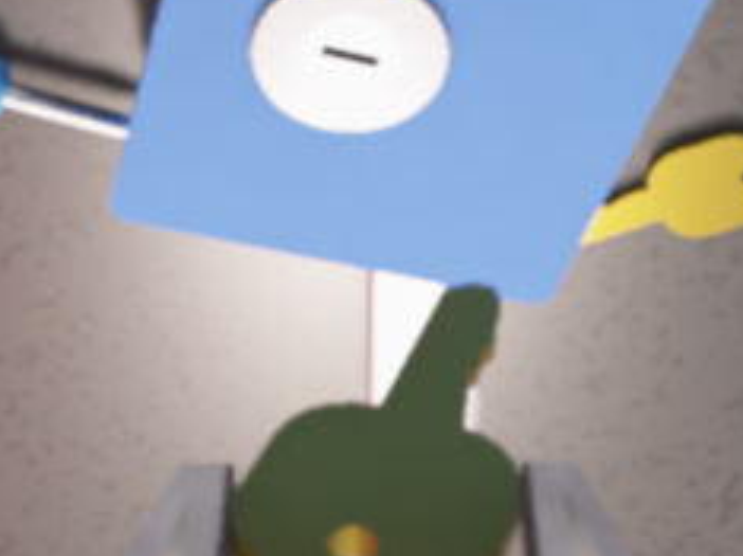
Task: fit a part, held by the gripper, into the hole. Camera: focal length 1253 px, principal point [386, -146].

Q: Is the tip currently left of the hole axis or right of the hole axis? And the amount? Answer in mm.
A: Right, 16.2 mm
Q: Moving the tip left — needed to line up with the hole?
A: Yes
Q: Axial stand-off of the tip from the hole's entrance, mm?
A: 40.8 mm
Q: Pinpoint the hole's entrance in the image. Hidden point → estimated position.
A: [350, 56]
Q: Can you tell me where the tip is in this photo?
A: [483, 292]
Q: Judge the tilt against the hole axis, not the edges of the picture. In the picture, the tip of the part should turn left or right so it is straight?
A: left
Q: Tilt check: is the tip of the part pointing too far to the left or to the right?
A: right
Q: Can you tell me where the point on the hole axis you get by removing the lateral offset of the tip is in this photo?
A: [344, 280]
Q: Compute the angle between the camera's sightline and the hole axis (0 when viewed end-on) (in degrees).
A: 39 degrees
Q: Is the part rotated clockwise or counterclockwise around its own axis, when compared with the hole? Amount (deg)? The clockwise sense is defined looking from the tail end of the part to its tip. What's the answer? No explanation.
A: Counterclockwise, 17 degrees
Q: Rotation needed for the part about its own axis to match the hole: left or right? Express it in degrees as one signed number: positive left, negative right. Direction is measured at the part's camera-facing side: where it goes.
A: -17
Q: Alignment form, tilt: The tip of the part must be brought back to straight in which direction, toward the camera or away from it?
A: The tip must be brought back 21° toward the camera.
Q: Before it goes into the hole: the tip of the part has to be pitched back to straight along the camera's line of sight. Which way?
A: Toward the lens
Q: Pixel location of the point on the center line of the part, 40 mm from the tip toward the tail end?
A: [375, 513]
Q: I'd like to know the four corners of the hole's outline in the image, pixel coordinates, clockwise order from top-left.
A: [322, 42], [382, 56], [377, 69], [317, 55]
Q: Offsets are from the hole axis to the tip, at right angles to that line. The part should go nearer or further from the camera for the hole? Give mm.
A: Nearer, 2.8 mm.
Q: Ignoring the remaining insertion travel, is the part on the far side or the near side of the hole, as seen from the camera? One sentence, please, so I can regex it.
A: It is on the far side.
